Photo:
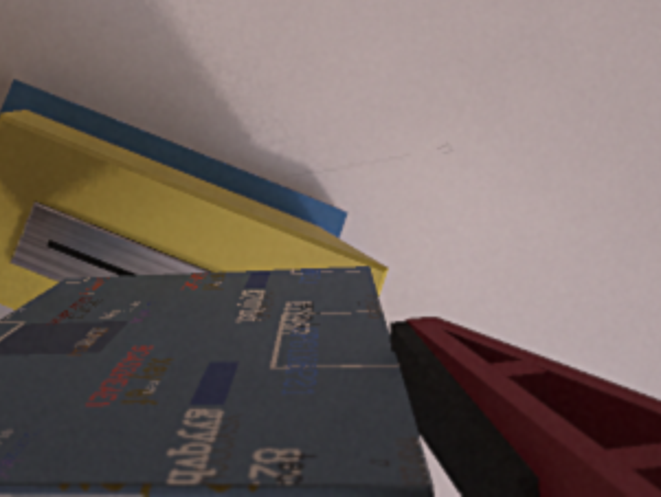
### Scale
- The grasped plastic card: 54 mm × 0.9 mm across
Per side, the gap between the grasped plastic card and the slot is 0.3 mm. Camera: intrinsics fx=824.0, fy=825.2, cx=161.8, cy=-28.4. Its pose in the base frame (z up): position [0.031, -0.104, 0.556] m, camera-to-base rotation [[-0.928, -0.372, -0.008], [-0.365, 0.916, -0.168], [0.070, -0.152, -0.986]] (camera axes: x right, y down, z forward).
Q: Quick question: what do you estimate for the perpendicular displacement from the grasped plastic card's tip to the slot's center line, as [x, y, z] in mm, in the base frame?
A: [1.8, 7.9, 0.0]
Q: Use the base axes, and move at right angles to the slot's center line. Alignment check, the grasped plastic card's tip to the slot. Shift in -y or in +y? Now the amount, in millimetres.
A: 7.9 mm +y
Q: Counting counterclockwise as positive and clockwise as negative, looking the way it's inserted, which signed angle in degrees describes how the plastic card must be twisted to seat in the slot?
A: -26°
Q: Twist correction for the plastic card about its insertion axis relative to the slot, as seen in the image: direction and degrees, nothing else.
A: clockwise 26°
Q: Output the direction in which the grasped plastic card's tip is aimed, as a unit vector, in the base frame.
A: [-0.25, -0.08, -0.97]
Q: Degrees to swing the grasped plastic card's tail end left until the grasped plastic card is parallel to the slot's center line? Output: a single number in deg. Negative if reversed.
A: -15
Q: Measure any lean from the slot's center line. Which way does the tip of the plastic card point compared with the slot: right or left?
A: Right
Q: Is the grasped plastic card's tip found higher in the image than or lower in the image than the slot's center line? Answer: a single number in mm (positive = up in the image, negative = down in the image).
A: 6.7
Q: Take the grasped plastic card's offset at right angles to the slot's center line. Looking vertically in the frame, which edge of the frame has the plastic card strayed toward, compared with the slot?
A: The top edge
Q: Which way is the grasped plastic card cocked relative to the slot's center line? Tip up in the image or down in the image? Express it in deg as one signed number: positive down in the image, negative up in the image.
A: 1
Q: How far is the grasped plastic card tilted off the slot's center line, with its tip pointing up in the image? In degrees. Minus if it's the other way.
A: -1
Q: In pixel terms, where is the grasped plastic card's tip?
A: (213, 274)
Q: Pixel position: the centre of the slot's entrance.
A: (179, 295)
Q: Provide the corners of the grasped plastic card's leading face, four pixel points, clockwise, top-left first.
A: (73, 277), (361, 266), (362, 271), (73, 282)
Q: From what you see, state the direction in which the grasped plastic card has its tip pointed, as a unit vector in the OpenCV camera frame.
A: [0.19, 0.17, 0.97]
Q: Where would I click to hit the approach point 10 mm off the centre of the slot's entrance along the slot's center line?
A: (184, 308)
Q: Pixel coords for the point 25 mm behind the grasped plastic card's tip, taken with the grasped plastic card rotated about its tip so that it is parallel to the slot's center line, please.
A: (235, 310)
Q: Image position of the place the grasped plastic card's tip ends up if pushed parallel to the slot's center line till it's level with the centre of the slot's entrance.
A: (203, 258)
